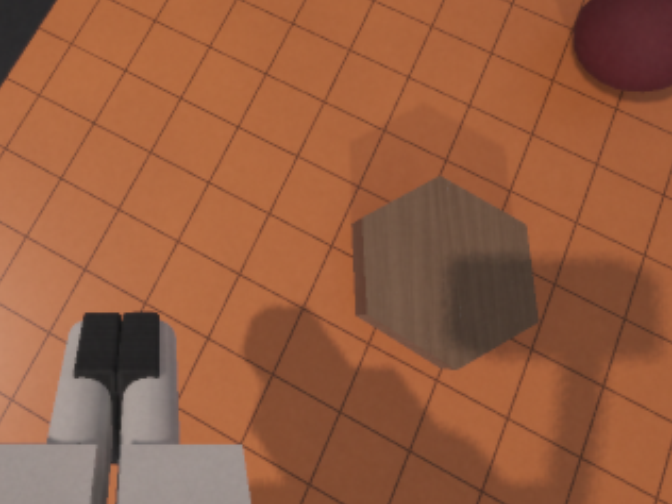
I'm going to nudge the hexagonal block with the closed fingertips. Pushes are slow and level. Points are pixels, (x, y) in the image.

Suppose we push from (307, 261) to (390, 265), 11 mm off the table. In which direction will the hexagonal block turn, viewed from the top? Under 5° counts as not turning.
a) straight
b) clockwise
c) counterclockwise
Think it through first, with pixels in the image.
In the image, it goes mostly right.
The center of mass is at (440, 270).
The push's line passes through the center of mass.
Pushing right, through the center of mass, slides it with almost no turn.
Answer: a
